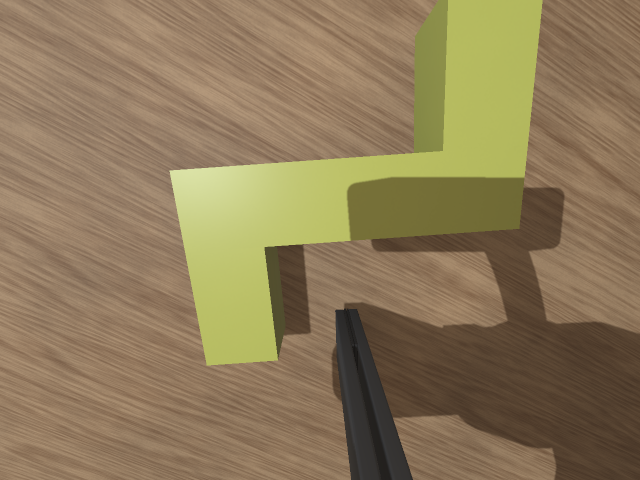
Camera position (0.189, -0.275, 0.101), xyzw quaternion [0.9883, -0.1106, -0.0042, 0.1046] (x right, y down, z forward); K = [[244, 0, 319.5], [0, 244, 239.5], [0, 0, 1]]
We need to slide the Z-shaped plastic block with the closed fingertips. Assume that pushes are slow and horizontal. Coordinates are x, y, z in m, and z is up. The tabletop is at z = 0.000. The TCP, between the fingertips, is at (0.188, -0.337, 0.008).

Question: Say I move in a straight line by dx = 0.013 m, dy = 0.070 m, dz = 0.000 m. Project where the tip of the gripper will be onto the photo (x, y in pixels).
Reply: (342, 156)

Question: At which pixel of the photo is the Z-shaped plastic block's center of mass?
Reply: (346, 199)

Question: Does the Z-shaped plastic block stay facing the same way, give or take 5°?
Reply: Yes.
